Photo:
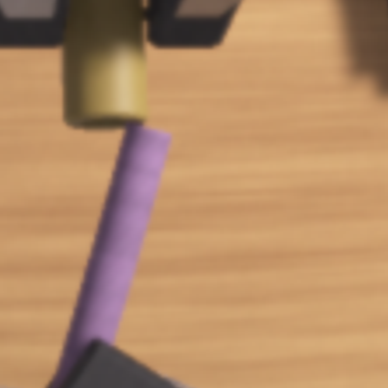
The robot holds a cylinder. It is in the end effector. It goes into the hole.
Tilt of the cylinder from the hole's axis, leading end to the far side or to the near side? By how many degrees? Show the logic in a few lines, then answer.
If it were straight, the cylinder would be seen about 80° from end-on
It's seen about 89° from end-on
Its back end leans 89 - 80 = 9° to the far side, so its leading end points to the near side
Answer: Near side, 9°
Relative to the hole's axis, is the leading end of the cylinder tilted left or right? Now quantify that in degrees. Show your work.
Leading end at [149, 128]
20 mm back along its center line: [104, 290]
If it were straight, that would be at [153, 297]
The difference has a component of 49.3 px left
At about 8.58 px/mm, that's 49.3 / 8.58 = 5.7 mm
Its back end leans asin(5.7 / 20) = 17° that way, so its leading end points right
Answer: Right, 17°
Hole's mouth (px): [105, 123]
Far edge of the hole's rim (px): [105, 128]
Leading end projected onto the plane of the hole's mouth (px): [149, 120]
